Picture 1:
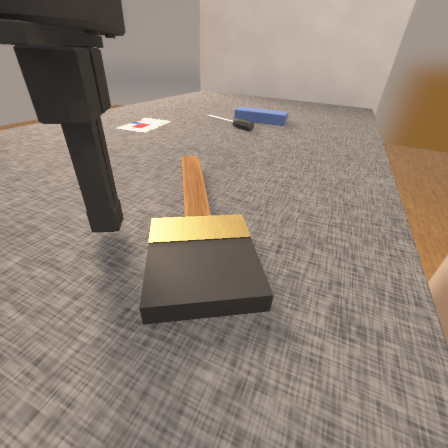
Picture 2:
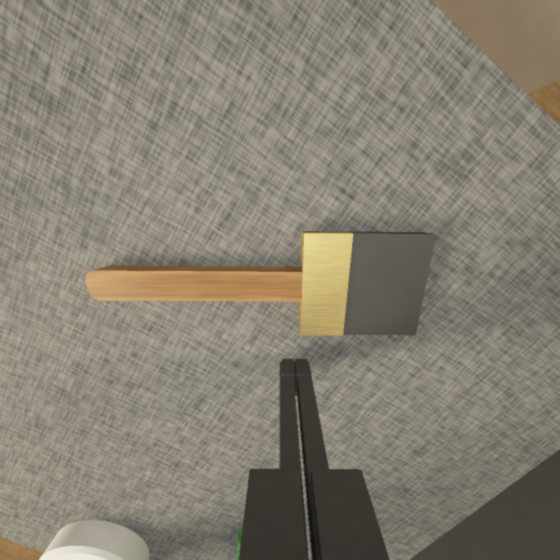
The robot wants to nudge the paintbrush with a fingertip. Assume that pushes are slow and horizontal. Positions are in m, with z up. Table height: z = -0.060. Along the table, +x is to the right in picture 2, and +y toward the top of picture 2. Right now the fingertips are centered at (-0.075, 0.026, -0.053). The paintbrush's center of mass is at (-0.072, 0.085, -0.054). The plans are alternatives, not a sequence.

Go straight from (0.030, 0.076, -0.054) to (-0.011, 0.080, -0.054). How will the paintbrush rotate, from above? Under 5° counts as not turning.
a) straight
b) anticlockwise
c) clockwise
a

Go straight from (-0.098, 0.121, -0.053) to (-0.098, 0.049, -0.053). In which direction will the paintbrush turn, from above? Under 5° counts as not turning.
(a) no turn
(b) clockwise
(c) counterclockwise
c

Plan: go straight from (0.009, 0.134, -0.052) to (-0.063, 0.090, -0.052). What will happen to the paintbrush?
It slides, and turns clockwise by about 10° (seen from above).

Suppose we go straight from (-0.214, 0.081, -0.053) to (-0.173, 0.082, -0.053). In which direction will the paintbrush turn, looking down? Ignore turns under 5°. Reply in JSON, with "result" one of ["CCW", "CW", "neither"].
{"result": "neither"}

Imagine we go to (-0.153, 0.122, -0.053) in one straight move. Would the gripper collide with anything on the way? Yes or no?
Yes

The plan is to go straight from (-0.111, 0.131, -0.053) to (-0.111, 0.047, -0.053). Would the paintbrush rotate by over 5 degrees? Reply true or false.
true
